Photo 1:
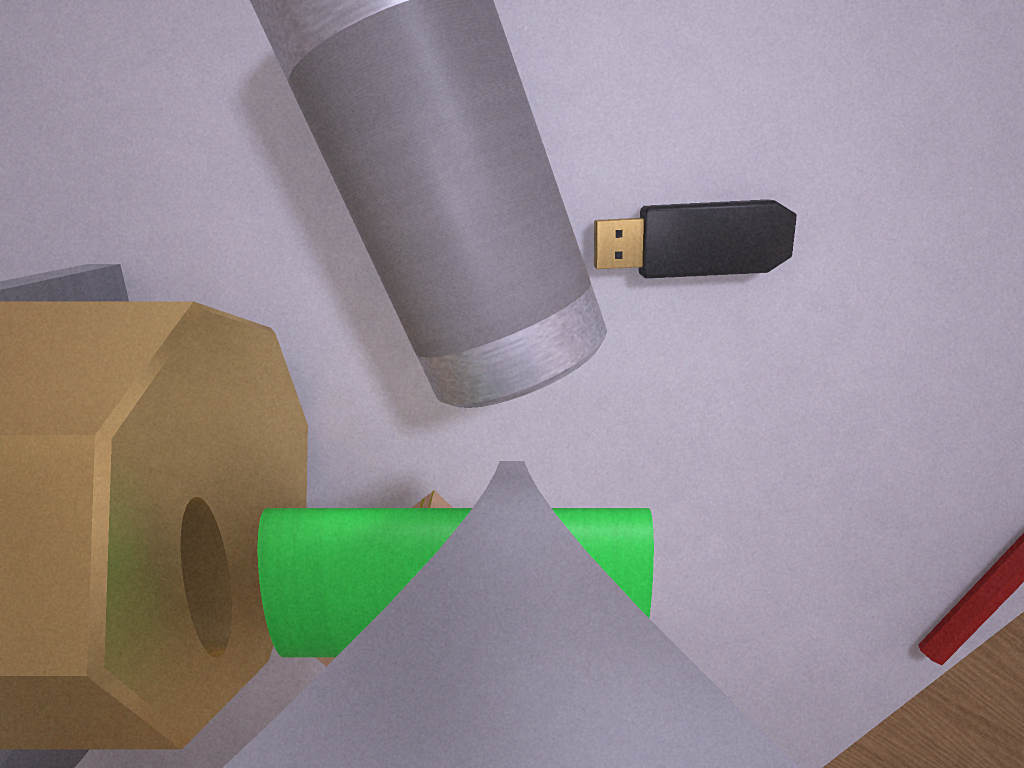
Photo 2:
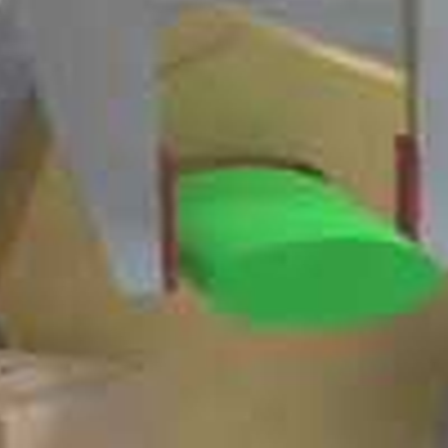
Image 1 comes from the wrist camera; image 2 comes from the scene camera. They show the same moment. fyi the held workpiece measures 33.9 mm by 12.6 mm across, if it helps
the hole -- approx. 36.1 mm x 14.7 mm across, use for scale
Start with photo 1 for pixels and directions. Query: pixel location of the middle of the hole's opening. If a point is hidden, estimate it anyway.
(208, 579)
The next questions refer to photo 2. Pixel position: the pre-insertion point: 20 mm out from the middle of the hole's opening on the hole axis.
(246, 214)
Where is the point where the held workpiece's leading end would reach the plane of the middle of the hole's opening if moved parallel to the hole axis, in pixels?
(219, 194)
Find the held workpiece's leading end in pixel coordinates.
(234, 205)
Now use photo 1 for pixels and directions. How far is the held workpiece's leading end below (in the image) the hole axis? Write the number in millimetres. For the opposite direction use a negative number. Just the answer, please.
1.0
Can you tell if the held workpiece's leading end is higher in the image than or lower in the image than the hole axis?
Lower
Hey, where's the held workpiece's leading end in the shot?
(276, 585)
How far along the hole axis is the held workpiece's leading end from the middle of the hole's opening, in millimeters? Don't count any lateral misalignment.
13.4 mm
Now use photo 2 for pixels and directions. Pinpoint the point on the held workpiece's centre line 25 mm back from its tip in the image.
(263, 230)
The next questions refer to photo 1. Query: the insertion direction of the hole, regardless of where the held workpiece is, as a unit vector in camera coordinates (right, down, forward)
[-1.00, 0.00, 0.00]
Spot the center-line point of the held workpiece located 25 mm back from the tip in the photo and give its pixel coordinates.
(404, 585)
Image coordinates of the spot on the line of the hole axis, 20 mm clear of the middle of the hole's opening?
(310, 579)
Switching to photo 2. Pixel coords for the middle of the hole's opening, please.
(224, 197)
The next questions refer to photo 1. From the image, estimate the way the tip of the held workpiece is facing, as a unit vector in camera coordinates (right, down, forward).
[-1.00, 0.00, 0.00]
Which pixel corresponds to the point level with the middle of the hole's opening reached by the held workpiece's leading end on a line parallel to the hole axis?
(207, 585)
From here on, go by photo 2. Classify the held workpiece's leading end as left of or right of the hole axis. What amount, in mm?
0.8 mm left
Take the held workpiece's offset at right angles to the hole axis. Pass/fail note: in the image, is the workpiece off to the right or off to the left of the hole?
Off to the left
